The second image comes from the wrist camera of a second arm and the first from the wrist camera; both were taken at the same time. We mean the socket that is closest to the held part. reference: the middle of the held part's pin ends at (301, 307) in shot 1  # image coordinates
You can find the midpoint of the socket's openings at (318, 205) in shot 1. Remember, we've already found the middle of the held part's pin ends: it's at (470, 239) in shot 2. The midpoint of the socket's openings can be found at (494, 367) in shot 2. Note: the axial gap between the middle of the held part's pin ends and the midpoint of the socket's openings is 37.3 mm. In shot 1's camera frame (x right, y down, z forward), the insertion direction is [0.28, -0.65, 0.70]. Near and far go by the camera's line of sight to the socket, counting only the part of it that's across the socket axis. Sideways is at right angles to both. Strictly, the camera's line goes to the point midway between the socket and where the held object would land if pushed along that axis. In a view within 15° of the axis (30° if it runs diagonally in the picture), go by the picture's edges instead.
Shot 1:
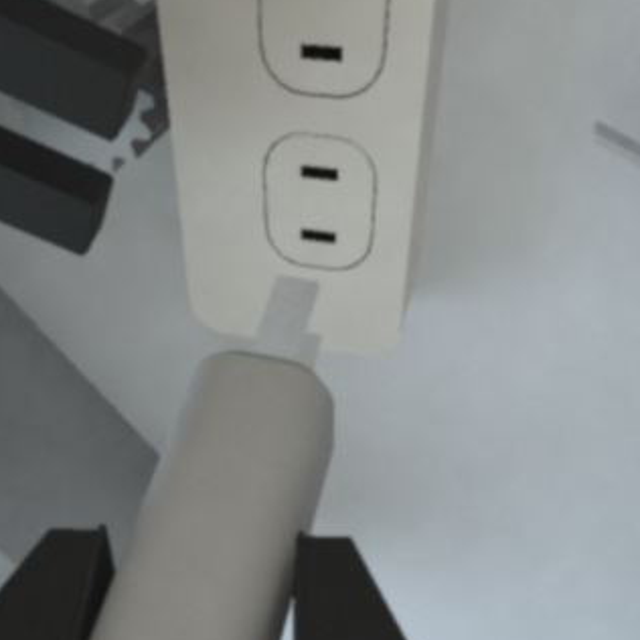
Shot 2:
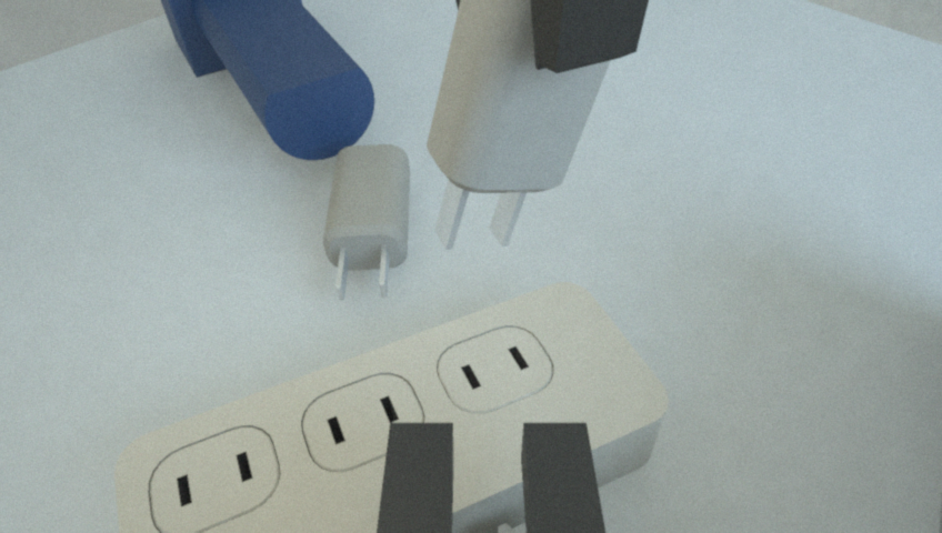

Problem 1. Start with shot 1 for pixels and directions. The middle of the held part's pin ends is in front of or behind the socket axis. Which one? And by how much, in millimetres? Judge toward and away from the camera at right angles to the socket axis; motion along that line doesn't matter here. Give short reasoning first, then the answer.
Shot 1: leading end at (301, 307), socket at (318, 205)
Shot 2: leading end at (470, 239), socket at (494, 367)
Let g be the gap along the axis, d the offset away from shot 1's camera, and s the offset to the right in shot 1
s ≈ 5.5 mm
In shot 1 it looks 14.1 mm out along the axis: 0.49 g + 0.87 d - 0.03 s = 14.1
In shot 2 it looks 26.0 mm out along the axis: 0.58 g + 0.01 d + 0.81 s = 26.0
Solving: g = 37.2 mm, d = -4.6 mm
So: 4.6 mm in front

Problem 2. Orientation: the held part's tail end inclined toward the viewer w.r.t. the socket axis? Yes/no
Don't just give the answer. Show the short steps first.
If it were straight, the held part would be seen about 36° from end-on
It's seen about 53° from end-on
Its tail end leans 53 - 36 = 17° away from the viewer, so its leading end points toward the viewer
So: No

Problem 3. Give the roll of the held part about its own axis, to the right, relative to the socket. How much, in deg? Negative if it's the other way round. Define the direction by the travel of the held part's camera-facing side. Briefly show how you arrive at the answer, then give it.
Across its leading end, its midline runs from (281, 304) to (321, 311)
Matched to the socket, that would run from (281, 304) to (321, 310)
So it's rolled about 2° to the right
So: 2

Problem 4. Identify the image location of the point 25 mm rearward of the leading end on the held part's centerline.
(255, 447)

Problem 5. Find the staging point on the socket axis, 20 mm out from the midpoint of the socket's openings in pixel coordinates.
(289, 257)

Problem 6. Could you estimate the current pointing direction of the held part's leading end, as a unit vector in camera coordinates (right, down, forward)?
[0.26, -0.85, 0.46]

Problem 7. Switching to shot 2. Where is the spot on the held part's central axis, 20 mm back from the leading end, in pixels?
(497, 155)

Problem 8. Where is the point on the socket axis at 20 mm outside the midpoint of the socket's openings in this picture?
(494, 313)

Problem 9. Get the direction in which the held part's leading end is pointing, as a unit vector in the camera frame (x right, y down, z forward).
[-0.25, 0.76, 0.61]

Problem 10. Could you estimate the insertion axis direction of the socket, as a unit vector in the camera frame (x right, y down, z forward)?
[0.03, 0.69, 0.73]

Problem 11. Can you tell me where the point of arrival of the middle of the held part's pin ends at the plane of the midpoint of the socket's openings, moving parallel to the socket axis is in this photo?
(475, 349)

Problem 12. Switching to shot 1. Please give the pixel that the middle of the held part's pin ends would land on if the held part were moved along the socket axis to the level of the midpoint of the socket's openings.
(354, 200)

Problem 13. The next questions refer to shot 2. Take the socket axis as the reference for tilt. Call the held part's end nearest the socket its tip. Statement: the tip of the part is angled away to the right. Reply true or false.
false

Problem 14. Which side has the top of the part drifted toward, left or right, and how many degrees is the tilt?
Right, 16°
